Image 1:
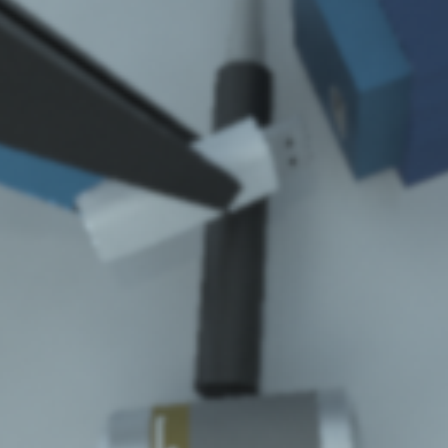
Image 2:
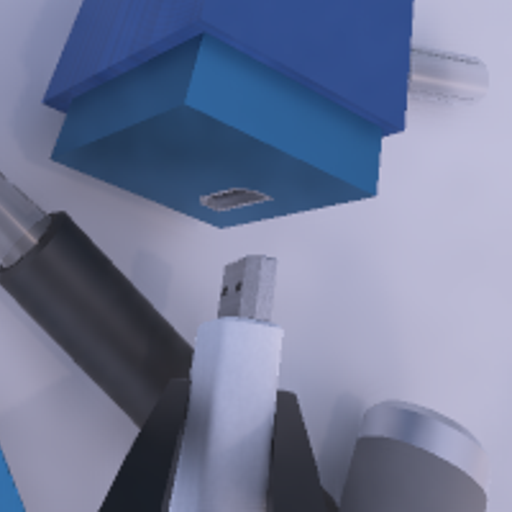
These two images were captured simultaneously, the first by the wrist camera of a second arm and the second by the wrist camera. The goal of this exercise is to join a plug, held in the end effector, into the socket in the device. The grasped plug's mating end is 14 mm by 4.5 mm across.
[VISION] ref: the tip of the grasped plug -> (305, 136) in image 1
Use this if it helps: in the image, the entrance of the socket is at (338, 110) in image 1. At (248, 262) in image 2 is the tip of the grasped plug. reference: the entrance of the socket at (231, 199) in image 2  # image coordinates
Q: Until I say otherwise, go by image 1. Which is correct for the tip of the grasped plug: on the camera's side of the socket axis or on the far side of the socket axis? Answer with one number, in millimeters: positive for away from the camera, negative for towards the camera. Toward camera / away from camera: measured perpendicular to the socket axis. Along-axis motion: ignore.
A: -4.1
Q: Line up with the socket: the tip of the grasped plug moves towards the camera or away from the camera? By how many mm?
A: Away, 4.1 mm
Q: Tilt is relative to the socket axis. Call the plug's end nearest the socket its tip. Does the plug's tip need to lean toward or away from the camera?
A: It needs to lean toward the camera.
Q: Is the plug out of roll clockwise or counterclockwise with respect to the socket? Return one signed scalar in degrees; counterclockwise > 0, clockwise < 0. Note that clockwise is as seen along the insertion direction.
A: 15
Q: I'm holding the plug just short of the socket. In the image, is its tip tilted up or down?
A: Up
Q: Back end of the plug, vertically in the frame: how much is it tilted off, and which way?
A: 4°, down
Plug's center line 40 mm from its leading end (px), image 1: (124, 215)
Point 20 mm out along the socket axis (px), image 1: (249, 142)
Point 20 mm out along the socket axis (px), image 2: (203, 330)
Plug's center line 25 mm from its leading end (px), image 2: (223, 451)
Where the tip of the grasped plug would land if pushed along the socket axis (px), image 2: (258, 205)
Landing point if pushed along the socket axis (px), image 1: (346, 121)
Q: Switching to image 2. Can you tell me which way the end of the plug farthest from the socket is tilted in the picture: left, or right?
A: Right
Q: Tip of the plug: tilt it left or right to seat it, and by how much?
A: Right by 4°
